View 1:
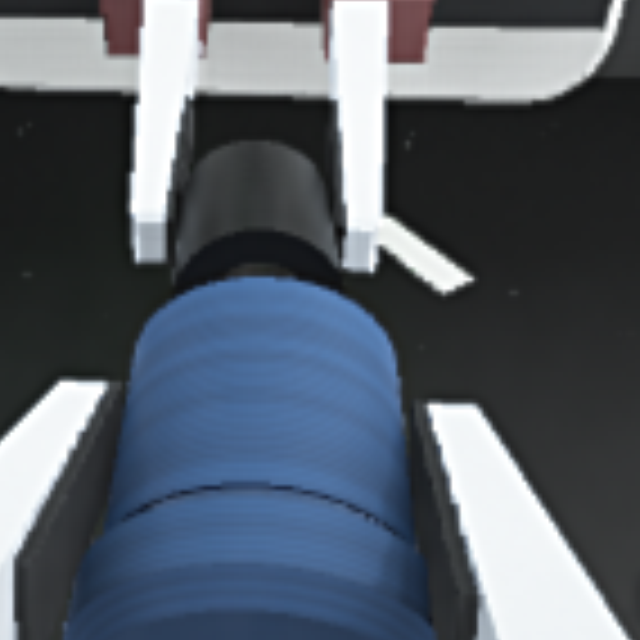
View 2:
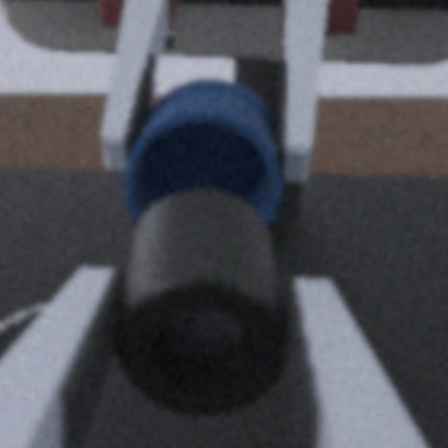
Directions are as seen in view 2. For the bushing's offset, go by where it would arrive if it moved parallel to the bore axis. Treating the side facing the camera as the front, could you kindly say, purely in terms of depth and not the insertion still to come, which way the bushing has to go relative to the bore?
Toward the front

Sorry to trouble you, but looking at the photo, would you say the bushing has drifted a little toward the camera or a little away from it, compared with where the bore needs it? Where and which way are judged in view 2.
away

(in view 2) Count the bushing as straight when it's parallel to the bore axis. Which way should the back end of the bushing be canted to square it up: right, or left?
It should be canted left.

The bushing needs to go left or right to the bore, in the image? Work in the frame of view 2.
Left

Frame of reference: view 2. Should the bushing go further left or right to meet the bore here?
left

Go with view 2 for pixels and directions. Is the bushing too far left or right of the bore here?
right

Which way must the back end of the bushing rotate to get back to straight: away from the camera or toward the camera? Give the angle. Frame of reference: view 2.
Toward the camera, 8°

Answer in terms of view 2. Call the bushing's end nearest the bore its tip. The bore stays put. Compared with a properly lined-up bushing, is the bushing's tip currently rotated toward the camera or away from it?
The tip is rotated 8° toward the camera.
